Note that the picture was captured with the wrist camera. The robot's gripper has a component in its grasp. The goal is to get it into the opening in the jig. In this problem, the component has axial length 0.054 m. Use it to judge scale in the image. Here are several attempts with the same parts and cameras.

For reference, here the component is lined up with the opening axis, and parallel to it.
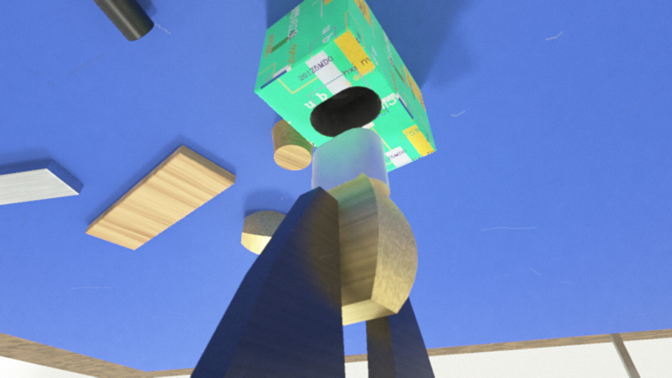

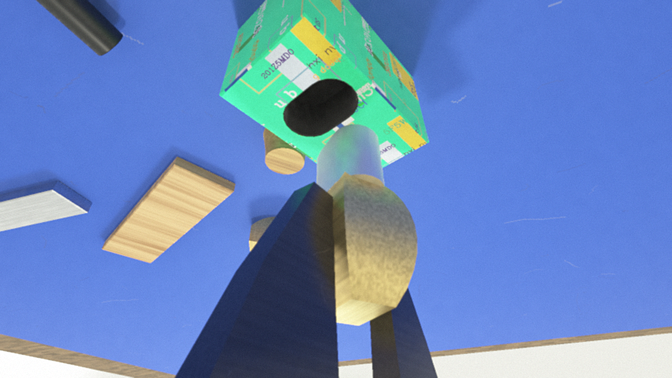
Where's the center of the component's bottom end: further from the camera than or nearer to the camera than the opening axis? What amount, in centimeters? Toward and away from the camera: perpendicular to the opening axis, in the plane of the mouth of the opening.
0.7 cm further
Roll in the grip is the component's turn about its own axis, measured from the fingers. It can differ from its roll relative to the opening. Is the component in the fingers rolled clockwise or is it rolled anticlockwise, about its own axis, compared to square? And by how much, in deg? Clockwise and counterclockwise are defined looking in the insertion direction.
25° anticlockwise
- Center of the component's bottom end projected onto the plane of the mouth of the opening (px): [345, 125]

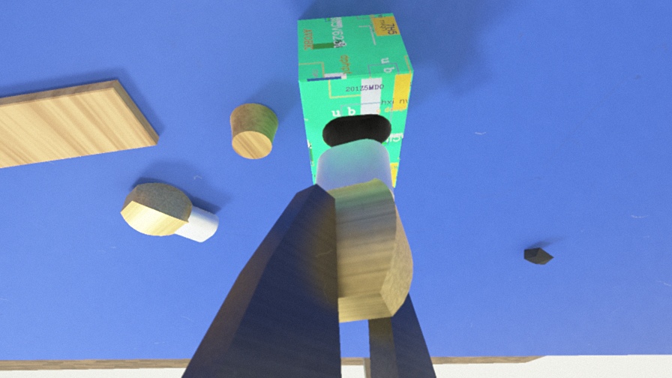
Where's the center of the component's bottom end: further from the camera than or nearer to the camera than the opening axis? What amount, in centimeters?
0.8 cm nearer
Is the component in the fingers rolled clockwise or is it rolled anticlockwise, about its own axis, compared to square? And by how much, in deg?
16° clockwise
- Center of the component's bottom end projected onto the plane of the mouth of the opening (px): [347, 117]

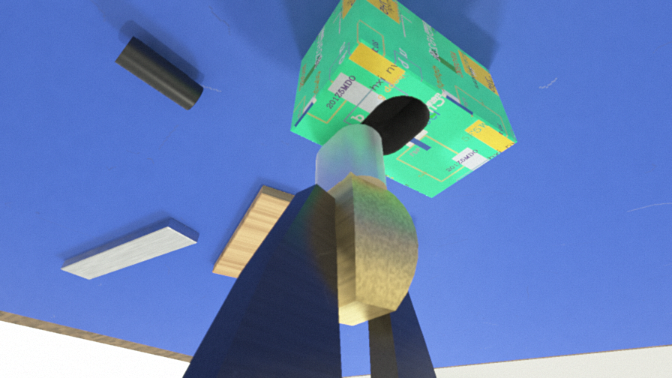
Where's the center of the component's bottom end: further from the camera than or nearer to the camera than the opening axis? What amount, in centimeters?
0.4 cm further
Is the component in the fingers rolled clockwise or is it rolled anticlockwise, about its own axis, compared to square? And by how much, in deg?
18° anticlockwise
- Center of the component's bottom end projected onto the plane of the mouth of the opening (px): [347, 139]

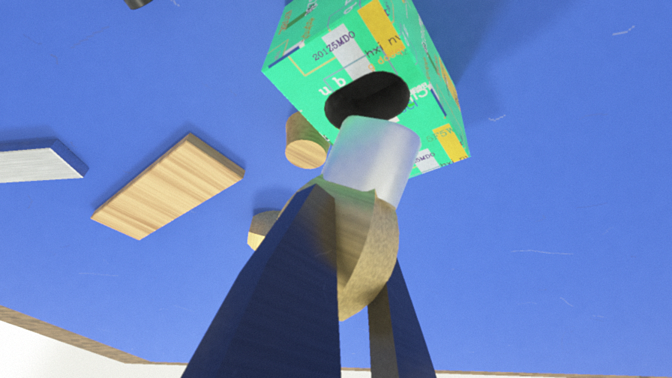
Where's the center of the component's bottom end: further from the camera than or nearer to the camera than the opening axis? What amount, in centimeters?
0.1 cm further
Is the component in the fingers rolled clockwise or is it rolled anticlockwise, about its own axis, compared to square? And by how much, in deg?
12° clockwise
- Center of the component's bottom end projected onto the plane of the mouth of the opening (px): [382, 107]

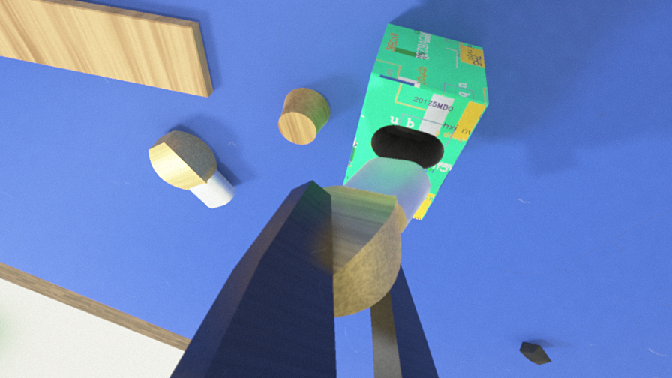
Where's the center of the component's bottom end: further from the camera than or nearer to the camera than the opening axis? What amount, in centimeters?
0.2 cm nearer
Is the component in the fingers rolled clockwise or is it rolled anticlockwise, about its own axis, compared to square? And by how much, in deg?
14° clockwise
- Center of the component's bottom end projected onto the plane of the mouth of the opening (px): [402, 144]

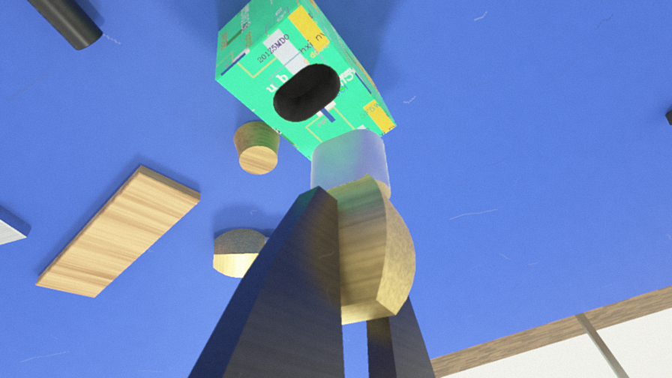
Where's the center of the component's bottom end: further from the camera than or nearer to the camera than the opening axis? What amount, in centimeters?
0.6 cm further
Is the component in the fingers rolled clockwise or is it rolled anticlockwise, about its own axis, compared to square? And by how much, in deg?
7° clockwise
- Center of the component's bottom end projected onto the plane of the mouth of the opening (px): [330, 102]
